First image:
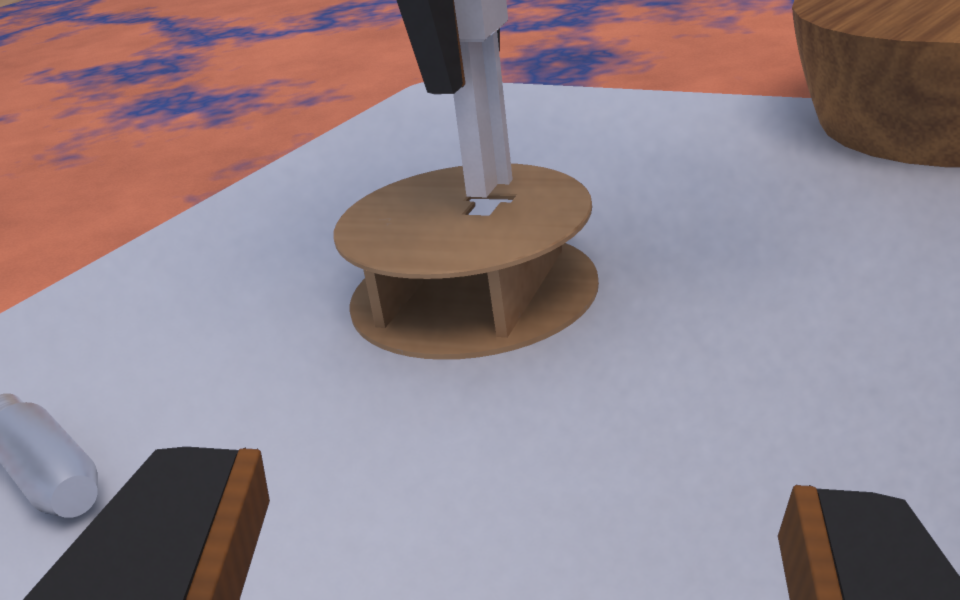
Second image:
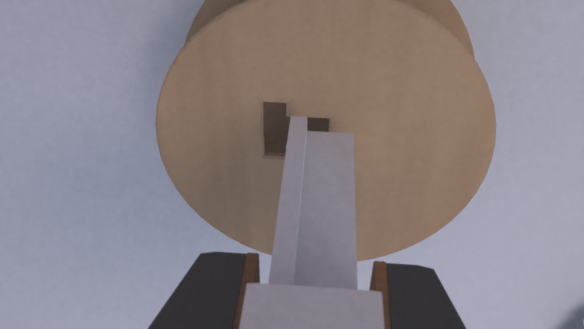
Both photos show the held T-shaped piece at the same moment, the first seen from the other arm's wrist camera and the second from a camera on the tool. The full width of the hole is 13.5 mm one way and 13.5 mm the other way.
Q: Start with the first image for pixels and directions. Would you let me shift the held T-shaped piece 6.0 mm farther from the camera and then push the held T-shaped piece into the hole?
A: Yes. It's already straight, so go ahead.
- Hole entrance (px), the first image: (484,203)
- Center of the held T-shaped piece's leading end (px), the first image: (484,187)
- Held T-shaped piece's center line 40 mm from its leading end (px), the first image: (466,37)
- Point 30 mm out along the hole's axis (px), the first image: (469,97)
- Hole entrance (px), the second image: (295,132)
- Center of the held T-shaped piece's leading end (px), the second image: (321,143)
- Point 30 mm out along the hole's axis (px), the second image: (282,239)
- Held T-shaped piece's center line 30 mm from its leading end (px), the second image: (315,261)
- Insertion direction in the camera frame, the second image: [0.08, -0.63, 0.78]
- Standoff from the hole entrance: 7.2 mm
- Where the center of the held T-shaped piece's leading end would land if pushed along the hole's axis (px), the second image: (322,122)
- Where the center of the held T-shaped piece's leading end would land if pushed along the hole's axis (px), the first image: (487,212)

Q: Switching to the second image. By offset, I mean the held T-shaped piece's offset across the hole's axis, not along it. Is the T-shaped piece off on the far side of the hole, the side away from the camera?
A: No

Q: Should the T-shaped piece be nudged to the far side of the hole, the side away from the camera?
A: Yes
